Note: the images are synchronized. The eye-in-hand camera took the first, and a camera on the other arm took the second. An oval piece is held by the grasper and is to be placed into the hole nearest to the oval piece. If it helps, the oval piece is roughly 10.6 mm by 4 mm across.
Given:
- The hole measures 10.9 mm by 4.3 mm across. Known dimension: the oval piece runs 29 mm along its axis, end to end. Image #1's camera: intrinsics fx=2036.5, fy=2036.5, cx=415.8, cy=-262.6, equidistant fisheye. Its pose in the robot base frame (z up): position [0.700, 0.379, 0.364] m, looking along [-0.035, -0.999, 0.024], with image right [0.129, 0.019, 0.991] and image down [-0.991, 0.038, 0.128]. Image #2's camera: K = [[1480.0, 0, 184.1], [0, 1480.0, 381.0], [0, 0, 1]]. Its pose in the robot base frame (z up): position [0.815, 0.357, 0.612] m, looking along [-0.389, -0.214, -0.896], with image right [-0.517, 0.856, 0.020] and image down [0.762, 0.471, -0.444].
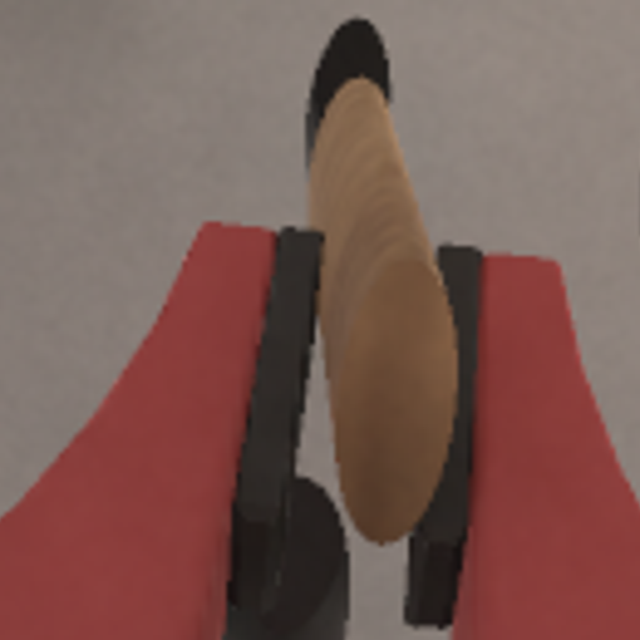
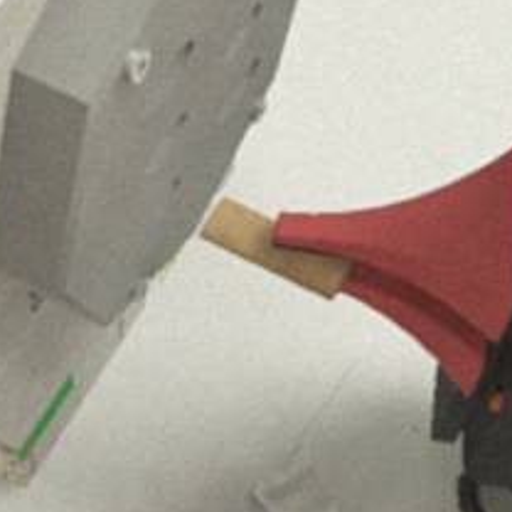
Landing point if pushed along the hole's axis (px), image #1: [354, 130]
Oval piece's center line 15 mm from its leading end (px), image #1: [370, 279]
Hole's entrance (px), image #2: [166, 198]
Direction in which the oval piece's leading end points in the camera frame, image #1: [-0.08, -0.04, 1.00]
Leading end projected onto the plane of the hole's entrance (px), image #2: [167, 195]
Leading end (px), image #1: [350, 185]
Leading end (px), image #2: [212, 216]
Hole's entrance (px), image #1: [347, 118]
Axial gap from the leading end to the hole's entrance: 10.0 mm
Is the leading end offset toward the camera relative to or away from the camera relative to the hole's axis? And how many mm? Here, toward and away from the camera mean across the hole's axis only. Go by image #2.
0.1 mm toward
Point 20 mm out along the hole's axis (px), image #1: [338, 237]
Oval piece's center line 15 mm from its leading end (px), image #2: [278, 248]
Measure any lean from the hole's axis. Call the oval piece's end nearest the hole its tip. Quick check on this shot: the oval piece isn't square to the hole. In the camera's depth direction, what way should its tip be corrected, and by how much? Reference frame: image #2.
Toward the camera, 4°
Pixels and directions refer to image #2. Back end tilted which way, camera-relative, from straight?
Toward the camera.
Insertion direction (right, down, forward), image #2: [-0.87, -0.44, 0.20]
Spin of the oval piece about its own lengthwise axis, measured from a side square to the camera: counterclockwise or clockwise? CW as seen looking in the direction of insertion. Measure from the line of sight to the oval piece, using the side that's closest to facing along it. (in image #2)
Clockwise
